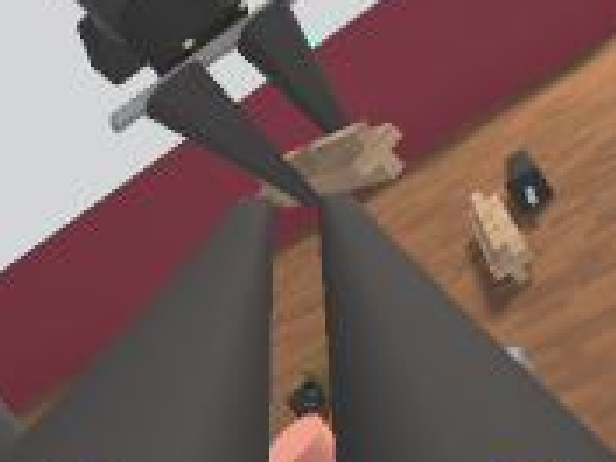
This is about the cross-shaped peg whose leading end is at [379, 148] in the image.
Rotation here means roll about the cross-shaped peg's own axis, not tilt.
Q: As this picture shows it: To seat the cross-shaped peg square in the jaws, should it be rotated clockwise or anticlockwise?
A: Clockwise
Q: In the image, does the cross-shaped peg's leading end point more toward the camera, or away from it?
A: Toward
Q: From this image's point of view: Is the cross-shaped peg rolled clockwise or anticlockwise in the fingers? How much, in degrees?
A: Anticlockwise, 6 deg
